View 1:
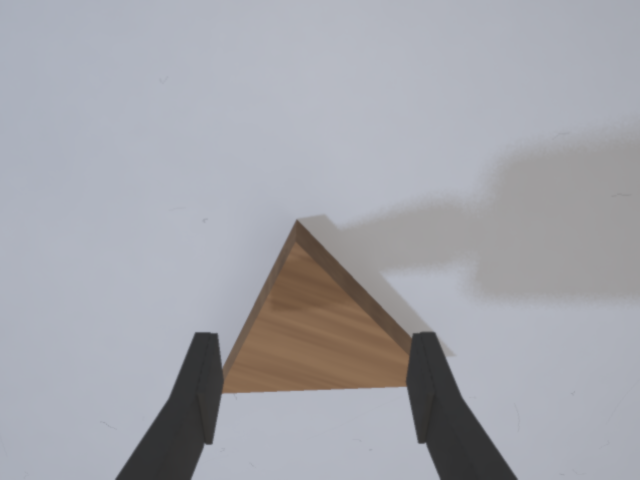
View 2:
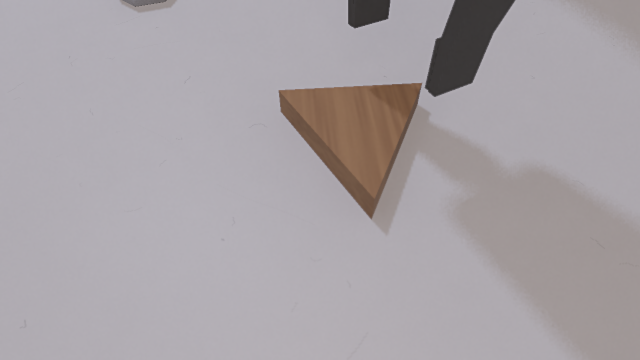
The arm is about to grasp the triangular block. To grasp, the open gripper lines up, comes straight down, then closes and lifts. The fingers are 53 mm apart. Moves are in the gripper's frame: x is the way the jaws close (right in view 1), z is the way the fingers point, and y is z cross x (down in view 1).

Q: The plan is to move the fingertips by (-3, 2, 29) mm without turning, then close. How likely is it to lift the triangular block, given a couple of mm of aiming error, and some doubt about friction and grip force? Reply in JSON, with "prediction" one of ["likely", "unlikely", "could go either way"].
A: {"prediction": "could go either way"}

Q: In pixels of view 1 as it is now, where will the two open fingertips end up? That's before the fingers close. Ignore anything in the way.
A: (225, 298) and (385, 298)

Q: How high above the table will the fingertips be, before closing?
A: 13 mm
